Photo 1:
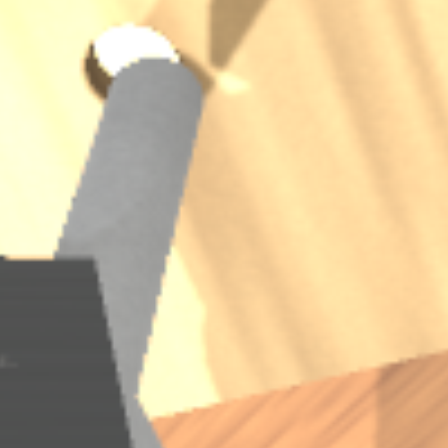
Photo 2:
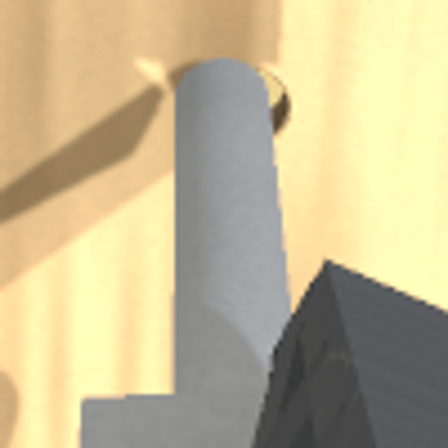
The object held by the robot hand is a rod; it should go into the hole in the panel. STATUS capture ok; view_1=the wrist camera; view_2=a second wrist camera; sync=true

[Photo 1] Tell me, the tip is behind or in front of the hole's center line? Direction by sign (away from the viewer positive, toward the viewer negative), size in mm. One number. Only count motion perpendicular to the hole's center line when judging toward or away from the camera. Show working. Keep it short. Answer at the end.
Photo 1: tip at (158,92), hole at (132,70)
Photo 2: tip at (221,95), hole at (240,109)
Let g be the gap along the axis, d the offset away from photo 1's camera, and s the offset to the right in photo 1
s ≈ 2.5 mm
In photo 1 it looks 1.0 mm out along the axis: 0.47 g + 0.88 d - 0.02 s = 1.0
In photo 2 it looks -1.2 mm out along the axis: 0.52 g - 0.64 d - 0.56 s = -1.2
Solving: g = 1.1 mm, d = 0.6 mm
So: 0.6
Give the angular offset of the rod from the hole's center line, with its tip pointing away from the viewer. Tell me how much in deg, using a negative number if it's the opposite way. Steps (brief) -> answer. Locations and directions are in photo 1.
If it were straight, the rod would be seen about 29° from end-on
It's seen about 31° from end-on
Its rear end leans 31 - 29 = 2° away from the viewer, so its tip points toward the viewer
So: -2
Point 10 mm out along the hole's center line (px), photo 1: (111,132)
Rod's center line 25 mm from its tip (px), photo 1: (103,284)
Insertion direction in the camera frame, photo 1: [0.12, -0.38, 0.92]
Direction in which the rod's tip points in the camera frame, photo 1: [0.13, -0.42, 0.90]
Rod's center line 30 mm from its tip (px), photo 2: (233,334)
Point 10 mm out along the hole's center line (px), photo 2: (242,180)
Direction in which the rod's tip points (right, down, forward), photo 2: [-0.13, -0.41, 0.90]
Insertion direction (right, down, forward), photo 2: [-0.11, -0.44, 0.89]
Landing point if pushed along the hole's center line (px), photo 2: (221,87)
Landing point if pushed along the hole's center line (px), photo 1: (160,86)
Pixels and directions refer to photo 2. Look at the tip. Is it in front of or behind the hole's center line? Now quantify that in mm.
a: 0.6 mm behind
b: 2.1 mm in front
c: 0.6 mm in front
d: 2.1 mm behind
b
